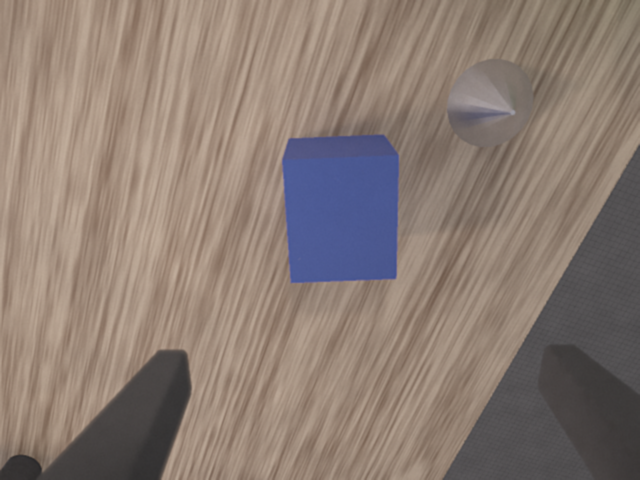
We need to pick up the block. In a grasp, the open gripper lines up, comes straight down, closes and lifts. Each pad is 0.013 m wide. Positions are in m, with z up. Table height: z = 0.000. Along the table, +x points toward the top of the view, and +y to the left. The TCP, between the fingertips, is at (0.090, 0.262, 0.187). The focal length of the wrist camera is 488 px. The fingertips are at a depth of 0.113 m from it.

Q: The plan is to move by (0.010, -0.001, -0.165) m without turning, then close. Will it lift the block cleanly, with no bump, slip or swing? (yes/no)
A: yes

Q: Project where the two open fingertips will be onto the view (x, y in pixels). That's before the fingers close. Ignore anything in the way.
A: (264, 164) and (414, 162)
